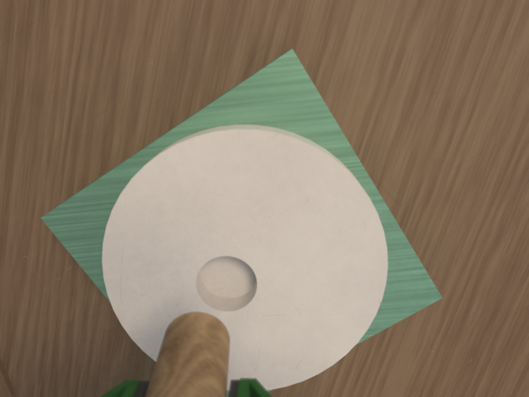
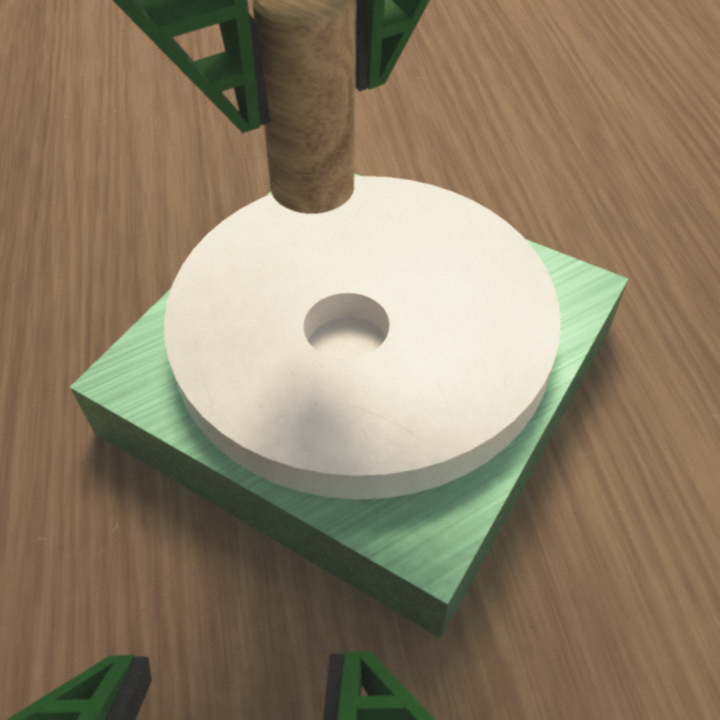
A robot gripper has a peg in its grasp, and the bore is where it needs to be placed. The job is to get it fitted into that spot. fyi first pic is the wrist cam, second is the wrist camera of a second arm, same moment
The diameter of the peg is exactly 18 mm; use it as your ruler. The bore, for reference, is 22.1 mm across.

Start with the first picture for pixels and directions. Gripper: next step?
Tilt the peg's tail end 2° to the left, pivoting on its tip. Shift the peg 5.3 mm to the right and 3.6 mm further from the camera. Then guide it straight in.
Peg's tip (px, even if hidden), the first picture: [197, 339]
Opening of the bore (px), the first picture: [226, 284]
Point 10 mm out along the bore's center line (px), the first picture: [224, 297]
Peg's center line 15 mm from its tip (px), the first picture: [191, 373]
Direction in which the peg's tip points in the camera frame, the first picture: [-0.03, -0.27, 0.96]
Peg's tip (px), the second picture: [312, 189]
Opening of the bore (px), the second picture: [346, 324]
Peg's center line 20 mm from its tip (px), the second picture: [308, 106]
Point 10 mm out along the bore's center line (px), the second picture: [345, 298]
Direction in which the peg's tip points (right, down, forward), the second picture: [-0.01, 0.64, 0.77]
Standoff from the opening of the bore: 42.1 mm
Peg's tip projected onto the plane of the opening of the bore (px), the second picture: [323, 318]
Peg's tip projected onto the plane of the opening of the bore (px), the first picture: [214, 272]
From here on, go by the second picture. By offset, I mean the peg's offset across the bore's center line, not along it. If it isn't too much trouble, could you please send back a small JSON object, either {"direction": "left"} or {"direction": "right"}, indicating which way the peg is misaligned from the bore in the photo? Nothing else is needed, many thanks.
{"direction": "left"}
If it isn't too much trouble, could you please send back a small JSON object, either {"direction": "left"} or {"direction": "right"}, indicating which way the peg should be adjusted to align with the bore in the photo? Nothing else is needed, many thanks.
{"direction": "right"}
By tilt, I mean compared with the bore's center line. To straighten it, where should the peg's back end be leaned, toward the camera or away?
It should be leaned toward the camera.
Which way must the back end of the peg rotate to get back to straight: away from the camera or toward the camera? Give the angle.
Toward the camera, 2°
